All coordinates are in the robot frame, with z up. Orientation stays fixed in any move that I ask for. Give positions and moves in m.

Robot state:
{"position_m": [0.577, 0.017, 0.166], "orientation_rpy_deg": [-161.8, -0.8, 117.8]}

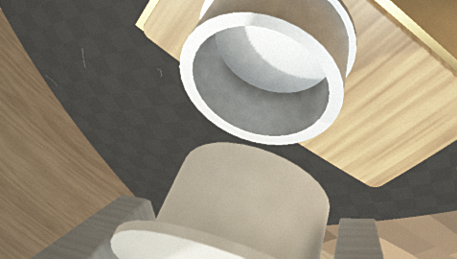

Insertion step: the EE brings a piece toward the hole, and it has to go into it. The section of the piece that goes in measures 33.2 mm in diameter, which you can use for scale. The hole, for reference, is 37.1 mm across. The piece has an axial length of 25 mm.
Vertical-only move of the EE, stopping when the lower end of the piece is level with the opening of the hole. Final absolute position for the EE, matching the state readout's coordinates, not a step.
[0.577, 0.017, 0.137]
